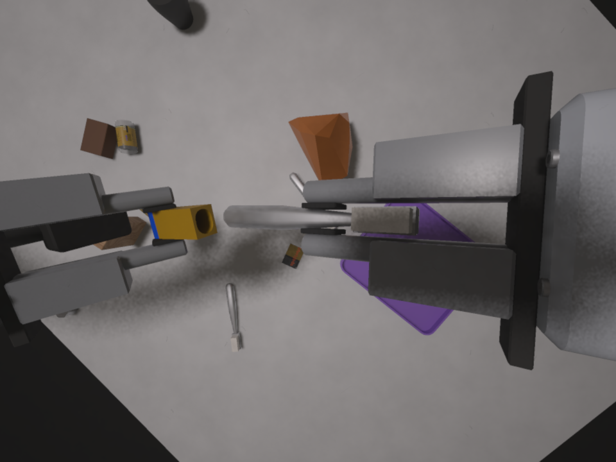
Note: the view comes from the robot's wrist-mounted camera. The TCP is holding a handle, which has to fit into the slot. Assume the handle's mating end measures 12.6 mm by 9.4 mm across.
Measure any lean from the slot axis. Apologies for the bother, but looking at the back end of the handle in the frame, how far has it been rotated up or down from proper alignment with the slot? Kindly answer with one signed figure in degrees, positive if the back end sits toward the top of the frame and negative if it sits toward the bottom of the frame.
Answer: -3°
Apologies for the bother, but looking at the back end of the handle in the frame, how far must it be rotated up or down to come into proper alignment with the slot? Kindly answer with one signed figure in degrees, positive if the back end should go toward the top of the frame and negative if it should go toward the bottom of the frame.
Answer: +3°
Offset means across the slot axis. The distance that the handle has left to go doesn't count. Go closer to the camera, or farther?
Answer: Closer.
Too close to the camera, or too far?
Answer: Too far.
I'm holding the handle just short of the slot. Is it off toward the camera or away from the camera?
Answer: It's off away from the camera.
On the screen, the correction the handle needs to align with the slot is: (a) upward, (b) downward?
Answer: (b) downward
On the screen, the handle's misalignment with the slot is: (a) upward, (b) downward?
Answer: (a) upward
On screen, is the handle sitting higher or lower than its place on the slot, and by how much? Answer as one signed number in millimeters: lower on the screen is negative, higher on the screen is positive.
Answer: +2.3 mm
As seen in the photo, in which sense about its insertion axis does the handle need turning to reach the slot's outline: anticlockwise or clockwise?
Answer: anticlockwise
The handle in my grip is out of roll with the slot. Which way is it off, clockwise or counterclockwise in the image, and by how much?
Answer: Clockwise, by 14°.
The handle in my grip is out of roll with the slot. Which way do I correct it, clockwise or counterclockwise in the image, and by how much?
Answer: Counterclockwise, by 14°.
